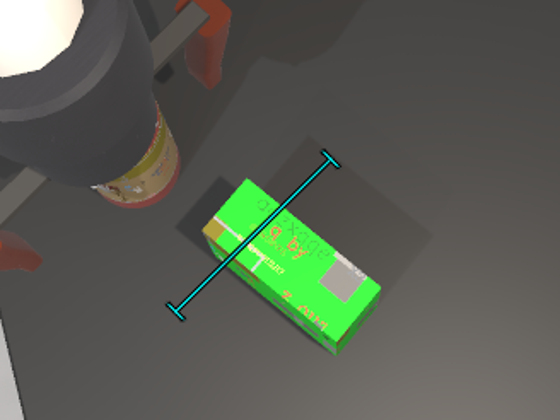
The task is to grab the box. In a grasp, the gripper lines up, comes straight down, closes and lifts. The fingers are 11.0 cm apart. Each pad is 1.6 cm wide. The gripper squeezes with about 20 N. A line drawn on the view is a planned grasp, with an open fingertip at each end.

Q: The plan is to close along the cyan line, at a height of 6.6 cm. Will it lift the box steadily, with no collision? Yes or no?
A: Yes
